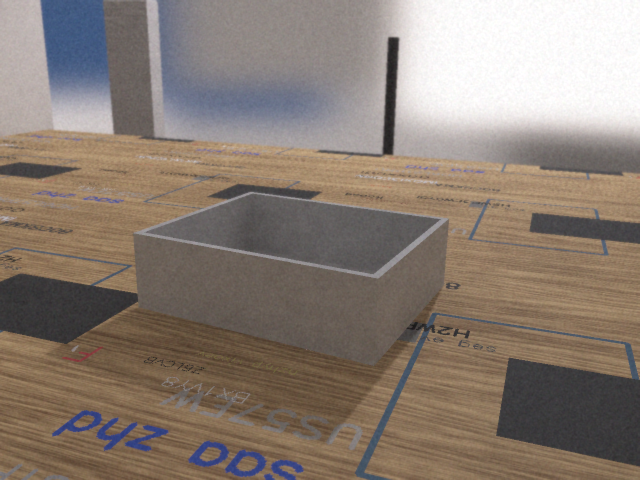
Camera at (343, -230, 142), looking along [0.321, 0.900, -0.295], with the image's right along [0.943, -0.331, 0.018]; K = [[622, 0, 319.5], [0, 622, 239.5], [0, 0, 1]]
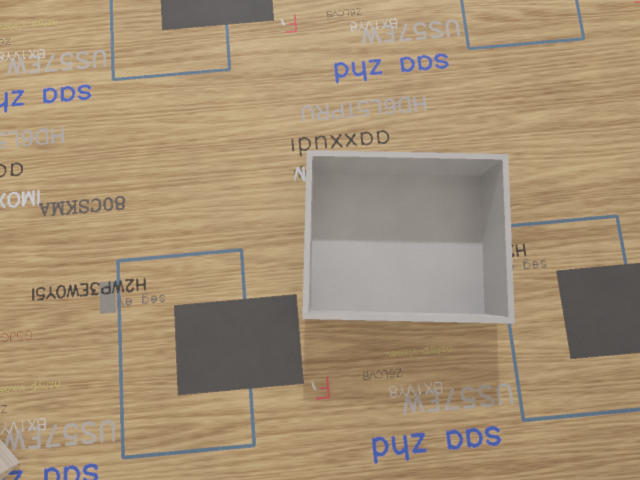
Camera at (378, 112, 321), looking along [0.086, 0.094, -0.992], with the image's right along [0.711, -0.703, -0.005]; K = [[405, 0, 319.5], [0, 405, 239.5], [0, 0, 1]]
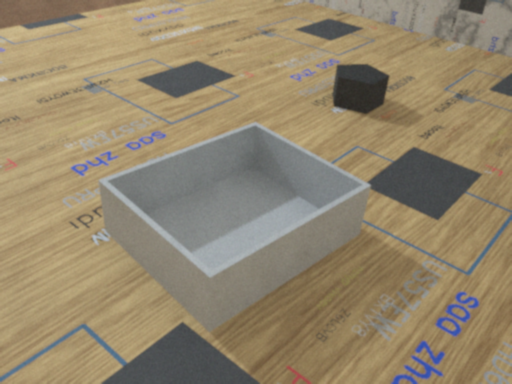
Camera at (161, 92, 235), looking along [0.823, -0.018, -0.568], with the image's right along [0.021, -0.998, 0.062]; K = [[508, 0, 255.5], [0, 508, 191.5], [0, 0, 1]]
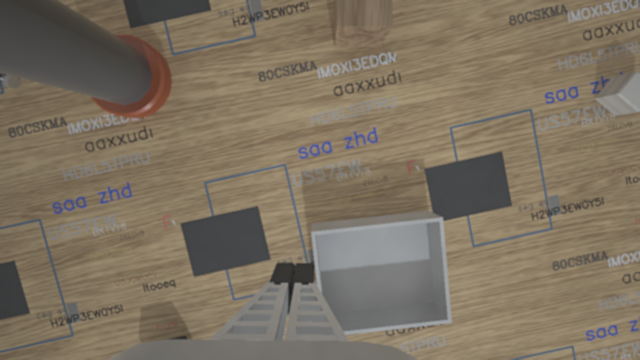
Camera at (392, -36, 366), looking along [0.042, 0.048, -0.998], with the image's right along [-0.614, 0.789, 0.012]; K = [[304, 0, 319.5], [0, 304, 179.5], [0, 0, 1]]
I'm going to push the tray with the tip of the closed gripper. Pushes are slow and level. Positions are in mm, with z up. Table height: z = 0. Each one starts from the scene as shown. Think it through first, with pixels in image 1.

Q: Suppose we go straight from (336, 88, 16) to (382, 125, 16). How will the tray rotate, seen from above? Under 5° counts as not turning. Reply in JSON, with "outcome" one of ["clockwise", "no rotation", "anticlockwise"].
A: Center of mass: (299, 272)
Path: (99, 299) to (180, 267)
Looking along the push, its line passes 62 mm left of the center of mass.
Pushing on the left turns it clockwise.
Answer: {"outcome": "clockwise"}

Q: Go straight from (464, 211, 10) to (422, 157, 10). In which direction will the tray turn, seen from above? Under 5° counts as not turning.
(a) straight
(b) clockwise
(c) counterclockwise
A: Center of mass: (299, 272)
Path: (275, 227) to (235, 254)
Looking along the push, its line passes 56 mm right of the center of mass.
Pushing on the right turns it counterclockwise.
Answer: c

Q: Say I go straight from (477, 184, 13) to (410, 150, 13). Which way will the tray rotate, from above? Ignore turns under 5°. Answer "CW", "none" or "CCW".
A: Center of mass: (299, 272)
Path: (302, 232) to (220, 254)
Looking along the push, its line passes 63 mm right of the center of mass.
Pushing on the right turns it counterclockwise.
Answer: CCW

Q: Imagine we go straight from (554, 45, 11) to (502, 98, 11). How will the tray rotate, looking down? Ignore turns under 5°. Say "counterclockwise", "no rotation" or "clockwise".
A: Center of mass: (299, 272)
Path: (506, 291) to (383, 269)
Looking along the push, its line passes 38 mm right of the center of mass.
Pushing on the right turns it counterclockwise.
Answer: counterclockwise

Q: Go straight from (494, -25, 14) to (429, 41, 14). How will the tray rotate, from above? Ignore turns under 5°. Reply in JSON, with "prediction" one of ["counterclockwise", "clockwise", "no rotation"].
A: Center of mass: (299, 272)
Path: (487, 357) to (299, 315)
Looking along the push, its line passes 53 mm left of the center of mass.
Pushing on the left turns it clockwise.
Answer: {"prediction": "clockwise"}
